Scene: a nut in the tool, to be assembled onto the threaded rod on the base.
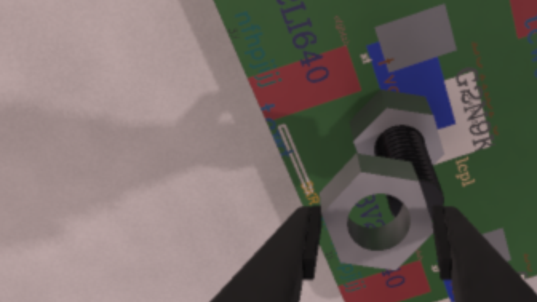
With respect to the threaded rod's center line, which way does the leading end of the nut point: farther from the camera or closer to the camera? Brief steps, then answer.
If it were straight, the nut would be seen about 34° from end-on
It's seen about 25° from end-on
Its back end leans 34 - 25 = 9° closer to the camera, so its leading end points farther from the camera
So: farther
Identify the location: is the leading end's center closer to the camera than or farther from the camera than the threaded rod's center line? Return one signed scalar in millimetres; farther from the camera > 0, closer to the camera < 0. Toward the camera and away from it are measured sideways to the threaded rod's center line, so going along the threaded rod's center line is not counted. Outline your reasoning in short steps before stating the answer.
Leading end at (373, 200), threaded rod at (417, 204)
Gap along the axis ≈ 1.8 mm
Pushed straight on, it lands at (372, 195)
Its miss has a component of 19.8 px closer to the camera
Scale that way ≈ 3.99 px/mm
Offset = 19.8 / 3.99 = 5.0 mm
So: -5.0
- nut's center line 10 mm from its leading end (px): (378, 222)
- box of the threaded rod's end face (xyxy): [390, 180, 444, 226]
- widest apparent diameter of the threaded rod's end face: 55 px
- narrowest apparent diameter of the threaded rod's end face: 45 px
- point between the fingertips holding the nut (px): (377, 213)
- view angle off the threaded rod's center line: 35 deg
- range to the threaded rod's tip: 16.2 cm
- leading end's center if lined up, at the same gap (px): (418, 208)
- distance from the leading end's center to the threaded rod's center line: 9.8 mm
